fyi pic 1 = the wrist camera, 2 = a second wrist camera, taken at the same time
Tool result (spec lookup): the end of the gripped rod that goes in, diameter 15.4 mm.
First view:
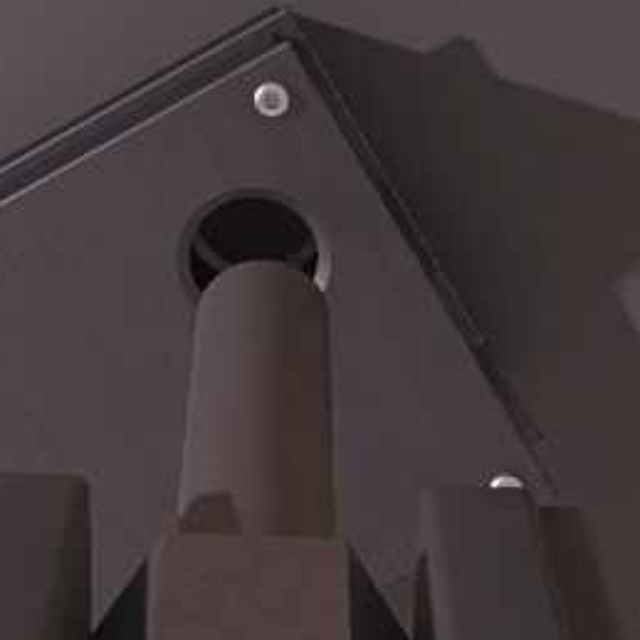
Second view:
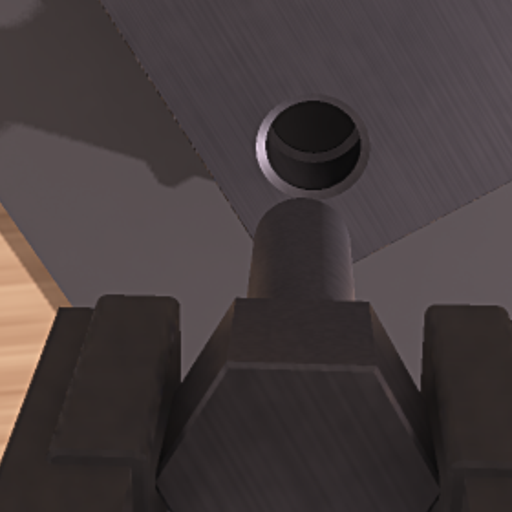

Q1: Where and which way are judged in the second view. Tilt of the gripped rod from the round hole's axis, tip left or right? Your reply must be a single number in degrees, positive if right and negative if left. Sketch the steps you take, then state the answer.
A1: Tip at (301, 240)
50 mm back along its center line: (299, 362)
If it were straight, that would be at (296, 404)
The difference has a component of 2.3 px right
At about 7.88 px/mm, that's 2.3 / 7.88 = 0.3 mm
Its tail end leans asin(0.3 / 50) = 0° that way
Answer: 0
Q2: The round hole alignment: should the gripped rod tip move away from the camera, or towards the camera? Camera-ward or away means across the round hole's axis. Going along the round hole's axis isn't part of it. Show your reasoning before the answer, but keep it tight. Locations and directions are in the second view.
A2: The second view: tip at (301, 240), round hole at (313, 147)
The first view: tip at (263, 310), round hole at (253, 260)
Let g be the gap along the axis, d the offset away from the second view's camera, and s the offset to the right in the second view
s ≈ -1.5 mm
In the second view it looks 14.9 mm out along the axis: 0.36 g + 0.93 d + 0.01 s = 14.9
In the first view it looks 5.8 mm out along the axis: 0.36 g - 0.93 d + 0.01 s = 5.8
Solving: g = 28.8 mm, d = 4.9 mm
Answer: Towards
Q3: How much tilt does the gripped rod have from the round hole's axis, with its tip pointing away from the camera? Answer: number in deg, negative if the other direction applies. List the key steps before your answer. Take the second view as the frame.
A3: If it were straight, the gripped rod would be seen about 25° from end-on
It's seen about 18° from end-on
Its tail end leans 25 - 18 = 7° towards the camera, so its tip points away from the camera
Answer: 7
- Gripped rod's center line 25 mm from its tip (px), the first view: (259, 425)
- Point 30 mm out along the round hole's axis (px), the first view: (249, 351)
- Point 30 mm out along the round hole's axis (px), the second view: (312, 214)
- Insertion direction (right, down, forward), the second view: [0.02, -0.30, 0.95]
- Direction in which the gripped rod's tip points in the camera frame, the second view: [0.01, -0.19, 0.98]
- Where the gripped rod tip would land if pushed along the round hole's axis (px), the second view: (304, 172)
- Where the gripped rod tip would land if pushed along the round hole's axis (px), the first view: (265, 226)
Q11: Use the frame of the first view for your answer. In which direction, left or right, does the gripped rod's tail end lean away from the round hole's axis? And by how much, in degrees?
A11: 0 degrees
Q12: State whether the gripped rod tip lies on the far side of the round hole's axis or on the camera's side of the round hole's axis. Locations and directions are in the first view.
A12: Camera's side
